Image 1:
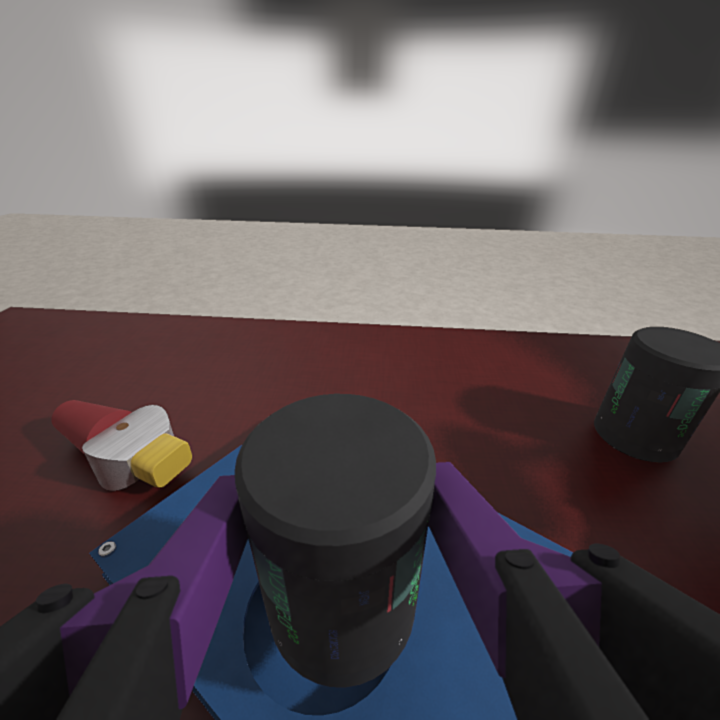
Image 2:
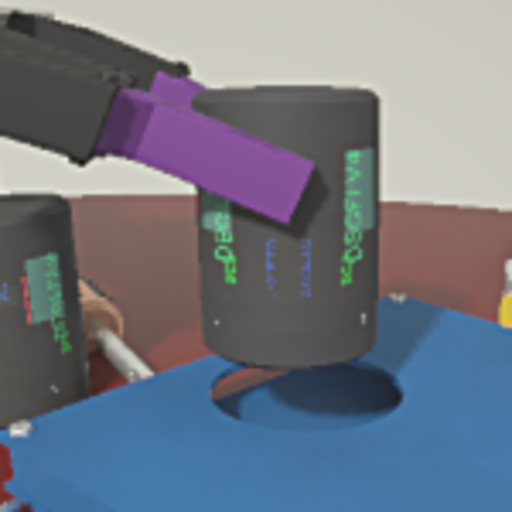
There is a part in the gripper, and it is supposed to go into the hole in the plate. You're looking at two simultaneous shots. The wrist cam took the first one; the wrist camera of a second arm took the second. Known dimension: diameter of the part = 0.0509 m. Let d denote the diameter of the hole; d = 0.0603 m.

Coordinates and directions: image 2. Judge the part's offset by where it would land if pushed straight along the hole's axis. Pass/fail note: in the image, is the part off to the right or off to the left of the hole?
Off to the left
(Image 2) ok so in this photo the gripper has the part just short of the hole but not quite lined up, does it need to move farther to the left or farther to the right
farther to the right
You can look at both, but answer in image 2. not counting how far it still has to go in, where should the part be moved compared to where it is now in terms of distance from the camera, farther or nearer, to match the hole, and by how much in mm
farther, 7.1 mm
